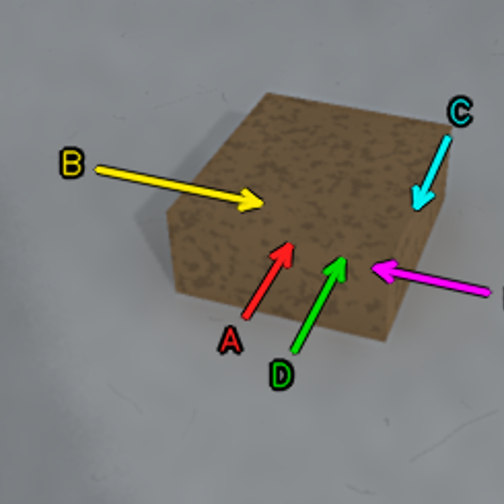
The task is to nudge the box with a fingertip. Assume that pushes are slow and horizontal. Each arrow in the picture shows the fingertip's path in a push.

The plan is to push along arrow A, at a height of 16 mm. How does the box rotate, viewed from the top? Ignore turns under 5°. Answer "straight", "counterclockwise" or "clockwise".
straight
